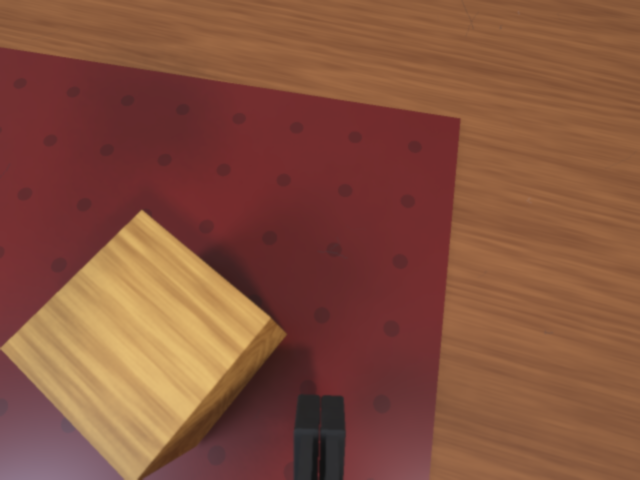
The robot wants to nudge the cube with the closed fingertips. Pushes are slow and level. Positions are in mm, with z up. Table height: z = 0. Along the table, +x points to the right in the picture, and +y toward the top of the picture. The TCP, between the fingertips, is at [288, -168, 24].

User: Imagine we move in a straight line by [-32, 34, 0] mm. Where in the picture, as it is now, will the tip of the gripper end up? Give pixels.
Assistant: [235, 324]

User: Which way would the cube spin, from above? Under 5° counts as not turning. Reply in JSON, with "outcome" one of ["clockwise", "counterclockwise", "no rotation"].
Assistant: {"outcome": "counterclockwise"}

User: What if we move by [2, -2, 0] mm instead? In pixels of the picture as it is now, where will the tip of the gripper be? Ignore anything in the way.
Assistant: [325, 429]

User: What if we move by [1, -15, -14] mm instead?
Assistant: [323, 463]

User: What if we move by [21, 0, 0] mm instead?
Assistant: [379, 424]

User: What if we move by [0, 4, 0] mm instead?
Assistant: [320, 412]
